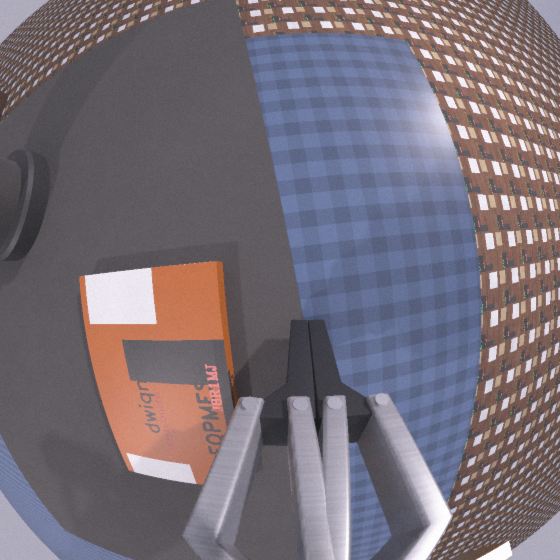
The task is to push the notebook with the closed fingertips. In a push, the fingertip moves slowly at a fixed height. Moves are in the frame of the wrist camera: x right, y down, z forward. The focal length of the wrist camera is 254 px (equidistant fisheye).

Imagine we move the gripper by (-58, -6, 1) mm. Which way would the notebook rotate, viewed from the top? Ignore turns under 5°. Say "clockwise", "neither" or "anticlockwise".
anticlockwise

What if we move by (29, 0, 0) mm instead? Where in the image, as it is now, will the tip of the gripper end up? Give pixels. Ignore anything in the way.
(366, 335)

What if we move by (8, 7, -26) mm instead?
(333, 370)

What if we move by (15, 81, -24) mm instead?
(335, 497)

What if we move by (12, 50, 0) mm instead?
(326, 427)
